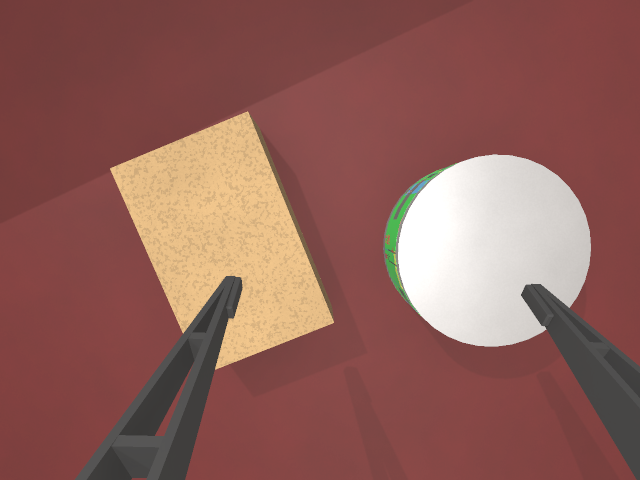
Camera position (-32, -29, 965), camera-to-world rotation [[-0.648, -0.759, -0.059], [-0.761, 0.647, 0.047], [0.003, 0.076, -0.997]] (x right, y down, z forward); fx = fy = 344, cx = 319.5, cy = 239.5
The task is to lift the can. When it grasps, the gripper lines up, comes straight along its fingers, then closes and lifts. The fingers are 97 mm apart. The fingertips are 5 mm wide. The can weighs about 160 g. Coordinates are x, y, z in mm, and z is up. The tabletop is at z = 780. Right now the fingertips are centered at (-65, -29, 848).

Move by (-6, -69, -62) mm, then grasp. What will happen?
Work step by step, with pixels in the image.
Open fingertips: (377, 180) and (565, 185)
Their height above the table: 6 mm
Way in: clear.
The fingers overlap it by 35 mm from their tips.
Width at the pads: 77 mm
Once gripped, the pads press on it about 10° from head-on.
Weight: about 160 g
Center of mass: (476, 248)
The pads can hold that.
Answer: It's held firmly, and lifts cleanly.

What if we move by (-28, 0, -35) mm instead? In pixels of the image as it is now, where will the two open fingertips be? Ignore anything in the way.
(300, 313) and (515, 319)

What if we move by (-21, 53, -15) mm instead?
(186, 398) and (429, 404)

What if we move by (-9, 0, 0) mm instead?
(259, 301) and (538, 308)

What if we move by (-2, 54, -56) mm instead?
(188, 330) and (377, 335)

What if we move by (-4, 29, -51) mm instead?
(226, 305) and (420, 310)

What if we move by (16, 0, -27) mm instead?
(231, 240) and (461, 246)
